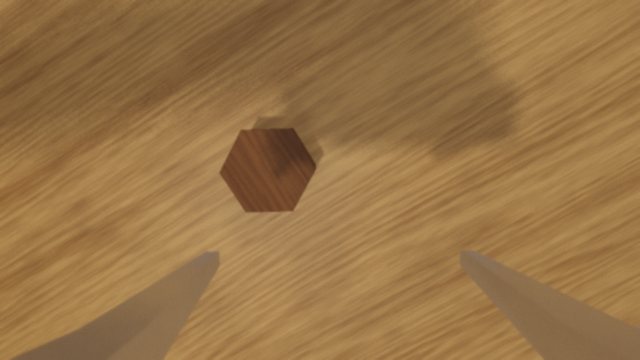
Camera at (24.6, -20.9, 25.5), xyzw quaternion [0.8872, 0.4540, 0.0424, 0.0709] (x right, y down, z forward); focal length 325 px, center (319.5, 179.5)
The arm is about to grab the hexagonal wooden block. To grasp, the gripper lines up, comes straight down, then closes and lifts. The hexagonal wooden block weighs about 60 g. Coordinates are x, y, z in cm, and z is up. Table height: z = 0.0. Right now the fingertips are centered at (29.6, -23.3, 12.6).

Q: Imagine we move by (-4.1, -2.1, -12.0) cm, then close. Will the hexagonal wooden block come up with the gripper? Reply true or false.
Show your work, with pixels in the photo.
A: Open fingertips: (209, 169) and (341, 169)
Their height above the table: 0.6 cm
Way in: clear.
The fingers overlap it by 2.9 cm from their tips.
Width at the pads: 6.5 cm
Once gripped, the pads press on it head-on.
Weight: about 60 g
Center of mass: (271, 168), 0.3 cm horizontally from the middle of where it's gripped
The pads can hold that.
Answer: true

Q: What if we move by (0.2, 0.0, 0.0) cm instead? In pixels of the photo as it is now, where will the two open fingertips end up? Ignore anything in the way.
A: (222, 262) and (462, 261)

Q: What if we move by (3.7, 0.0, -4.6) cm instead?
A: (283, 275) and (458, 274)
